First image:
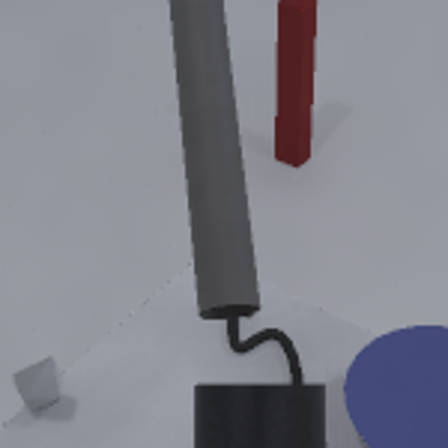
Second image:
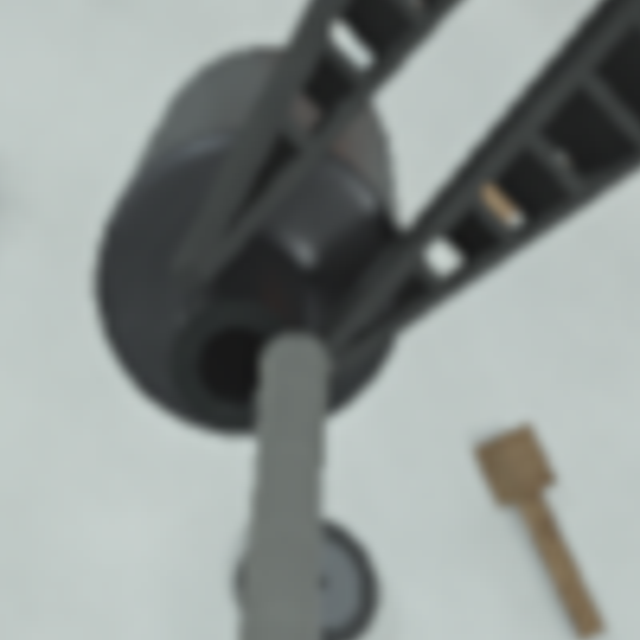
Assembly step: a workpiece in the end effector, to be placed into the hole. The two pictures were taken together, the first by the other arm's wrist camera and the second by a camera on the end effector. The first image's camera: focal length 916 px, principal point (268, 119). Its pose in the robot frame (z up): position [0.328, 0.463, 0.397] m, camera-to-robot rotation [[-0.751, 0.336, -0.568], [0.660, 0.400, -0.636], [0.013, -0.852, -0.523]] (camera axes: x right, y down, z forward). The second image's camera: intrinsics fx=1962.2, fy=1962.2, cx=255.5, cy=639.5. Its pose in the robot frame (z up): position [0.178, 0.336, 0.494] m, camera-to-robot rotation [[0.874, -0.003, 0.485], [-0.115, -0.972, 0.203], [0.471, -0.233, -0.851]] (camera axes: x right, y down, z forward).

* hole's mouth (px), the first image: (259, 384)
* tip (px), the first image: (229, 312)
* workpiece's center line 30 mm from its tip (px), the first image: (203, 68)
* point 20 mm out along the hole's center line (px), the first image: (258, 209)
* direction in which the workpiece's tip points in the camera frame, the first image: [0.12, 0.90, -0.41]
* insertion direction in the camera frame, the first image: [0.01, 0.96, -0.29]
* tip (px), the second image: (295, 364)
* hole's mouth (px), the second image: (237, 366)
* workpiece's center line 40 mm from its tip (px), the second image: (282, 564)
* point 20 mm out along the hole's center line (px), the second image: (227, 421)
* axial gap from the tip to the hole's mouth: 7 mm
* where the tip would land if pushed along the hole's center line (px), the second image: (297, 345)
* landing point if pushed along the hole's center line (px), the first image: (229, 383)
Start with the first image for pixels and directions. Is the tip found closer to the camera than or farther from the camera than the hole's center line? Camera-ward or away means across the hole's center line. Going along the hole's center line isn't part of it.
closer
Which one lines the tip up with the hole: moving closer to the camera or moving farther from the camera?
farther
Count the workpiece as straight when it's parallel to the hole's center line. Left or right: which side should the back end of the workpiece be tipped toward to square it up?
Right
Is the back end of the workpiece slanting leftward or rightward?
It slants leftward.
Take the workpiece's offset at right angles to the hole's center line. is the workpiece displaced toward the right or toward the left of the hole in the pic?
toward the left
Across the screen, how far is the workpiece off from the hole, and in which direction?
3 mm to the left
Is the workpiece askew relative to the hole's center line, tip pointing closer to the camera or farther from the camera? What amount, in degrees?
closer, 8°
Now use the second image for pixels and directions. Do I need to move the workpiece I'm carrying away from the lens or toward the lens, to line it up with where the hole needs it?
I need to move it away from the lens.
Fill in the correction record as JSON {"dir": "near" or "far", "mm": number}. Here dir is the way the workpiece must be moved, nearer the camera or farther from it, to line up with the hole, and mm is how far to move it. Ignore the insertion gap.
{"dir": "far", "mm": 3}
